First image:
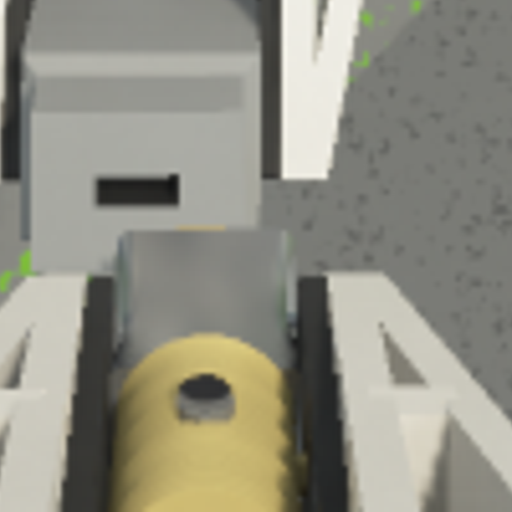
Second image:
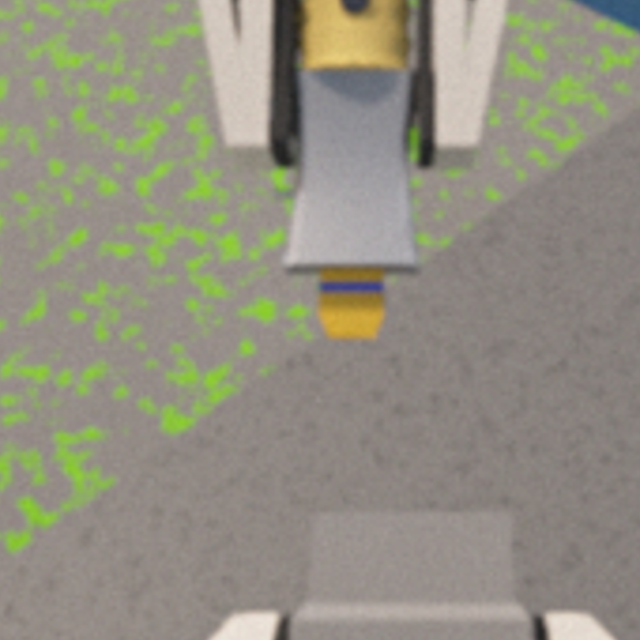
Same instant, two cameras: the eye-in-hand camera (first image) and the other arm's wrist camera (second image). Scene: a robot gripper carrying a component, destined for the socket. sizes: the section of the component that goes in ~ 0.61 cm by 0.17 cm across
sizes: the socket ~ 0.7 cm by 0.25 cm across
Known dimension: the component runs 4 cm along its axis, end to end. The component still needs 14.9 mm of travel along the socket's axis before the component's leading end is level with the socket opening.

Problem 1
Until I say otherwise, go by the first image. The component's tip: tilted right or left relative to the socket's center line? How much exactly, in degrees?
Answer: 0 degrees

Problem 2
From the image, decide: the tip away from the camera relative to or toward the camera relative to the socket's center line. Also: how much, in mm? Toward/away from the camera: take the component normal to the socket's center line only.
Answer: Toward, 4 mm

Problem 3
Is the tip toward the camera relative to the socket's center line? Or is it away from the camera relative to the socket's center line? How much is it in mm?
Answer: Toward, 4 mm

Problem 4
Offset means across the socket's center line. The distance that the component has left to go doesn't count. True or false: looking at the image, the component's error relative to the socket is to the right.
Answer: True

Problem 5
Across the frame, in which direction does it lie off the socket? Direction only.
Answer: right
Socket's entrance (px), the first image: x=137, y=190
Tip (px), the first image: x=206, y=235
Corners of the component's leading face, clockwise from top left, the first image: x=178, y=227, x=234, y=227, x=233, y=242, x=178, y=243
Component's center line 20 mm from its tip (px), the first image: x=205, y=381
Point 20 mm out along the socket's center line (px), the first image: x=127, y=317
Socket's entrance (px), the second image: x=411, y=513
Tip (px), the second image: x=351, y=337
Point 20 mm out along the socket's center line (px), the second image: x=411, y=286
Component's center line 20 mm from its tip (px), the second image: x=354, y=124
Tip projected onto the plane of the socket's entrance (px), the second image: x=348, y=512
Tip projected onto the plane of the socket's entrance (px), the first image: x=206, y=148

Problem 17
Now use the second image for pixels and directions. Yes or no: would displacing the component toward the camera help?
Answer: No

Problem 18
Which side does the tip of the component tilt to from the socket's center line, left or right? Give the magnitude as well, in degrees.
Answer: 0 degrees
